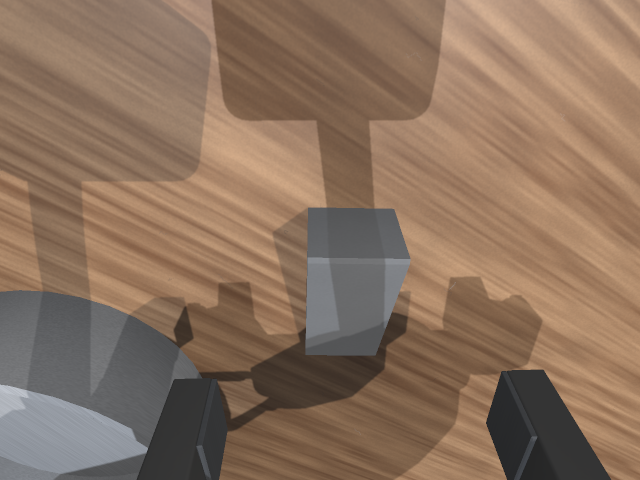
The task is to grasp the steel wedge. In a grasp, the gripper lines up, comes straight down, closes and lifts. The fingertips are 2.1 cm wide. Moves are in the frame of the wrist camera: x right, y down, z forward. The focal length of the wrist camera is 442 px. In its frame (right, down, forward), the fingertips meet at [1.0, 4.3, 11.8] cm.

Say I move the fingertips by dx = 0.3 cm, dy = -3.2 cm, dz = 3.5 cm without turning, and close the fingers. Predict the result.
It's held firmly, and lifts cleanly.
